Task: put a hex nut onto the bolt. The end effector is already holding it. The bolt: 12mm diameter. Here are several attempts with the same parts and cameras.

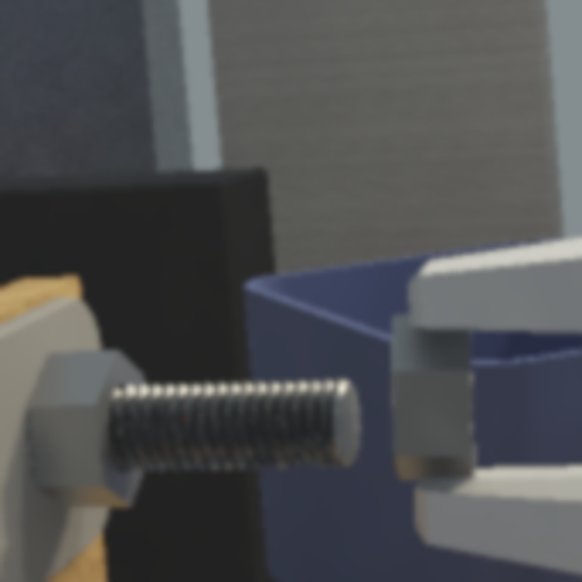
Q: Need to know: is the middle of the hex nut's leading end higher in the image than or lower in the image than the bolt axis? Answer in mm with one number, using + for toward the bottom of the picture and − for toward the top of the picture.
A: -3.2
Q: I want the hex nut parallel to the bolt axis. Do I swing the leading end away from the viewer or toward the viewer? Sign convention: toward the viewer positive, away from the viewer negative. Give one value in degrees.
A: -11

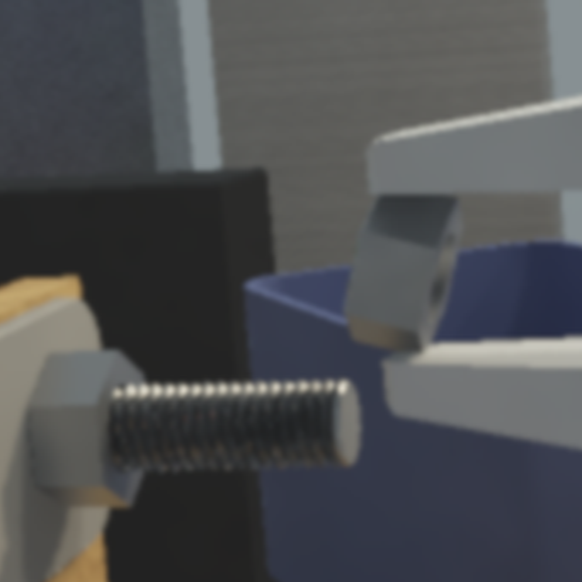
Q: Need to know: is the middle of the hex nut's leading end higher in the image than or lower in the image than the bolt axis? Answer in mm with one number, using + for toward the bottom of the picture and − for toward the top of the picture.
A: -21.7
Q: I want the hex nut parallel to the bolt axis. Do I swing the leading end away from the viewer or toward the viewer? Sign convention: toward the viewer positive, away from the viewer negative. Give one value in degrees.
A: -4

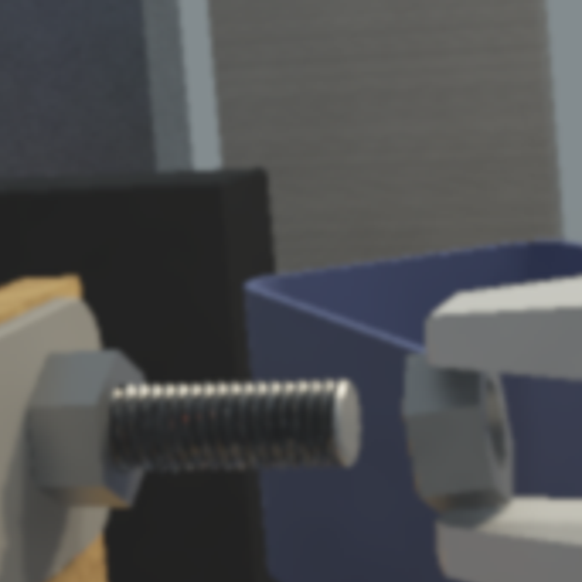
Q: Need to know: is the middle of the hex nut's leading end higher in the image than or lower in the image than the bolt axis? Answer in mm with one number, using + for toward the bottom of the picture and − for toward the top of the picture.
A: 1.7
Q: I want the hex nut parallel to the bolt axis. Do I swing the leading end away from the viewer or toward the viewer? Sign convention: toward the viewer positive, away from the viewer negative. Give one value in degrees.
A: -1

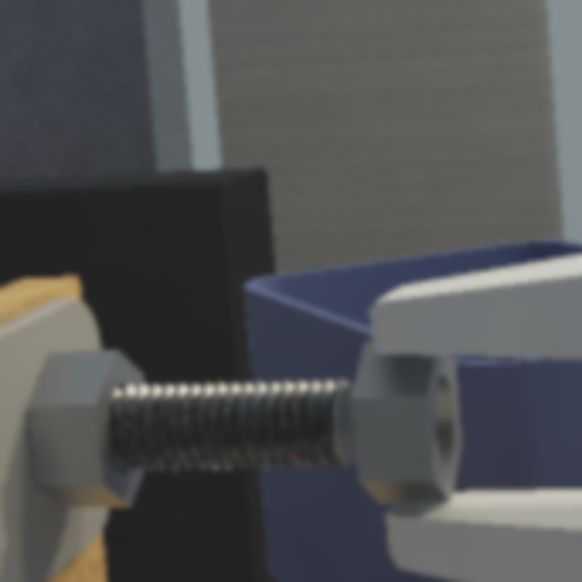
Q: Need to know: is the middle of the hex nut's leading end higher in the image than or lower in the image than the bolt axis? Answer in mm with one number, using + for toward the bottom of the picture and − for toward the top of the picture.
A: 0.0
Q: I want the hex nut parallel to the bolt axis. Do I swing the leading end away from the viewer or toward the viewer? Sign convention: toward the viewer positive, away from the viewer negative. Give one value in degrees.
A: 0

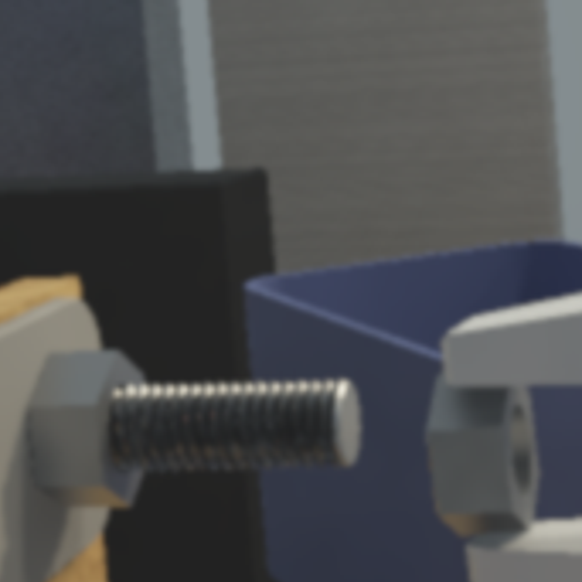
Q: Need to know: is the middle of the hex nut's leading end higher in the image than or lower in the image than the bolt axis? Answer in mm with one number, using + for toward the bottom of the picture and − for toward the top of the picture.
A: 4.5
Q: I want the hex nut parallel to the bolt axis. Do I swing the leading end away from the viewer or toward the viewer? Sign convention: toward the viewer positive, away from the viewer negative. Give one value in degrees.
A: 2

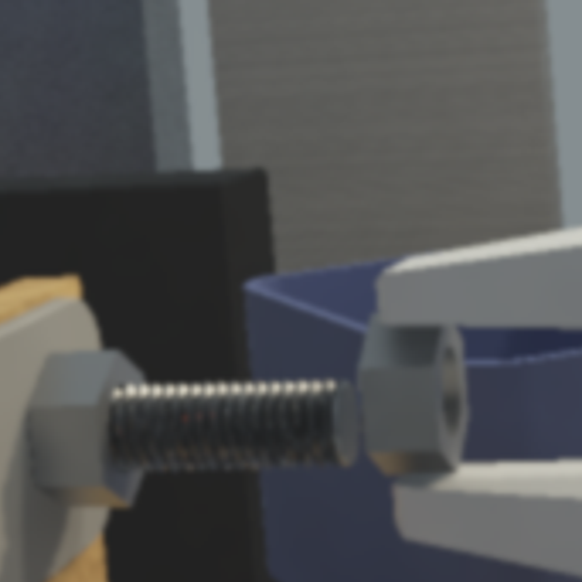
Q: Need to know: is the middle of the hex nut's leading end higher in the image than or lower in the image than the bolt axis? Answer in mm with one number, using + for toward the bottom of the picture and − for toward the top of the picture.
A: -3.8
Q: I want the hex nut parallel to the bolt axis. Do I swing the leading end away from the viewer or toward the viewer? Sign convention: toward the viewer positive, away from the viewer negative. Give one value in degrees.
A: 0

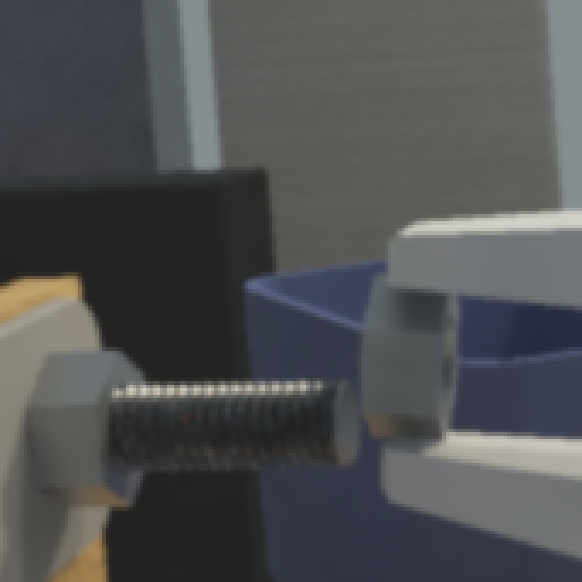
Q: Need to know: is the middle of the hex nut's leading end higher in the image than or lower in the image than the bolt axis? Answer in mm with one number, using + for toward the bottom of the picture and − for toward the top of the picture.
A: -9.0
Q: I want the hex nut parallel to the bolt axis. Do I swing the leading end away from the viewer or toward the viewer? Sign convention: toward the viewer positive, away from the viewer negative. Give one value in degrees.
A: -5
